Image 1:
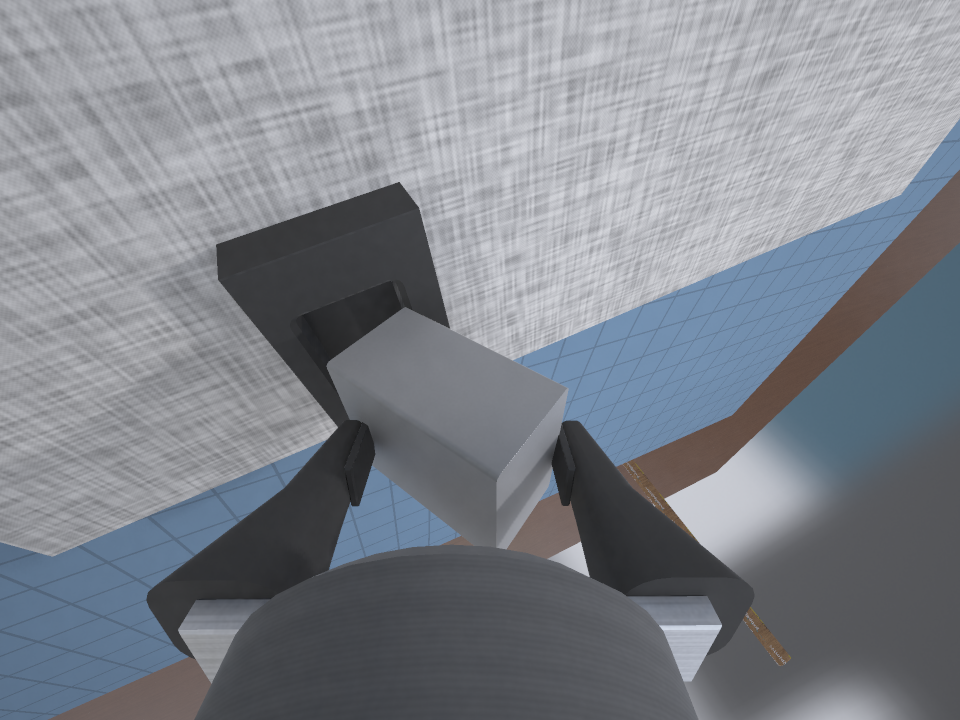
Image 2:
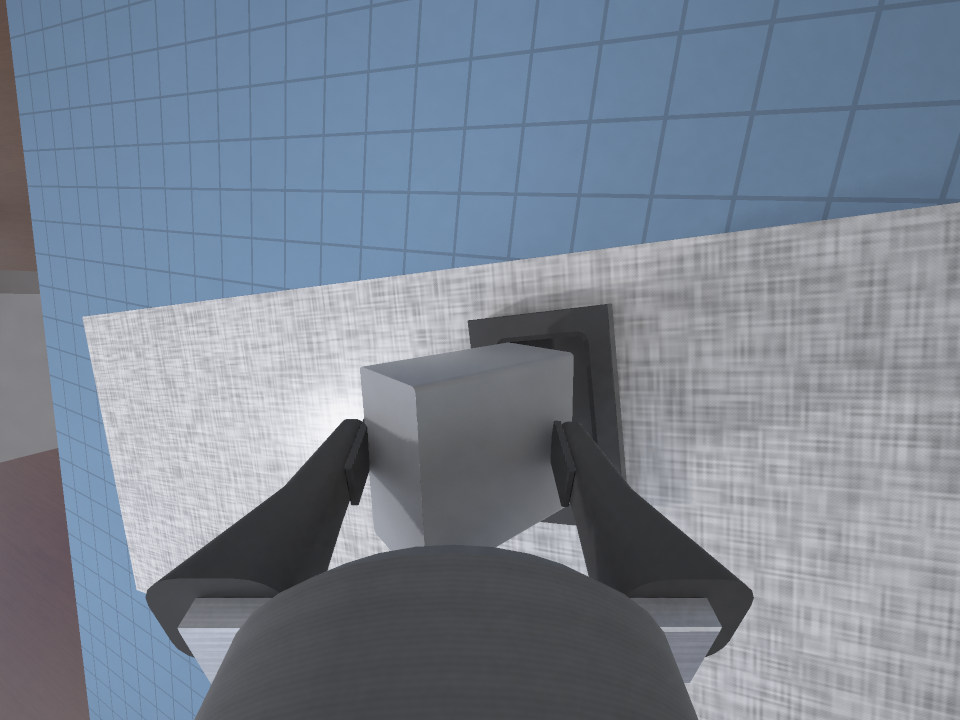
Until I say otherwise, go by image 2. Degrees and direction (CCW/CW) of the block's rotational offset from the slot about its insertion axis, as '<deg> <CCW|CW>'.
8.0 CW
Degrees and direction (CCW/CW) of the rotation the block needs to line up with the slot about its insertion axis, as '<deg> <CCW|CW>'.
8.0 CCW
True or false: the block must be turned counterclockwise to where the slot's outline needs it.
True
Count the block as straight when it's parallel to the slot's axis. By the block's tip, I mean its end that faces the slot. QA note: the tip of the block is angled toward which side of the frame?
Right
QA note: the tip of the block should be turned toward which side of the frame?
Left
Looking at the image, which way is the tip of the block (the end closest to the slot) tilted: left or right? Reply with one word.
right
